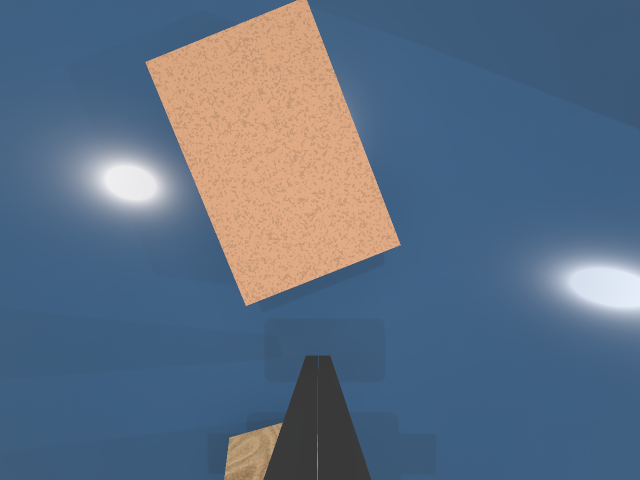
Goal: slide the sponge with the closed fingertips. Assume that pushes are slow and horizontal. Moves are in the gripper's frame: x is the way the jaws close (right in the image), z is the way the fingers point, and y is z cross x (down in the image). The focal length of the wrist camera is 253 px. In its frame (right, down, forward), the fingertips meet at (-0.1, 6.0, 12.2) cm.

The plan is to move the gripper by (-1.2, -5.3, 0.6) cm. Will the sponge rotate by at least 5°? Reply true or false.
false

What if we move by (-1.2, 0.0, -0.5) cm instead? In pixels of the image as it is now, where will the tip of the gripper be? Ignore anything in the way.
(291, 372)

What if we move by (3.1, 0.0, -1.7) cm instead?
(391, 391)
